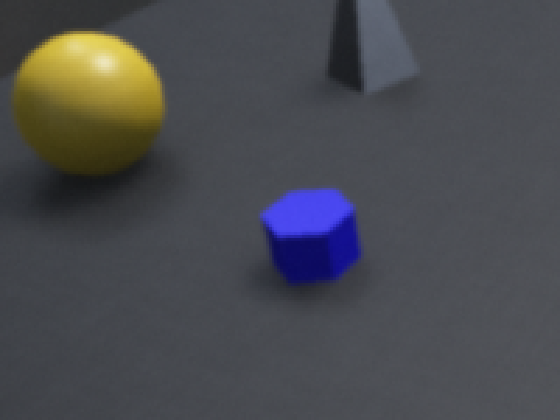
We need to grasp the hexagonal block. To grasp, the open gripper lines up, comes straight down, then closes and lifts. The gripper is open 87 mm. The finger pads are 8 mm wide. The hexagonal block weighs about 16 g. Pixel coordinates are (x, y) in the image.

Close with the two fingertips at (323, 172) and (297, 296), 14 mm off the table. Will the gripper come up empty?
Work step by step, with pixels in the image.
Way in: clear.
The fingers overlap it by 8 mm from their tips.
Width at the pads: 30 mm
Once gripped, the pads press on it head-on.
Weight: about 16 g
Center of mass: (312, 236), 1 mm horizontally from the middle of where it's gripped
The pads can hold that.
Answer: No.
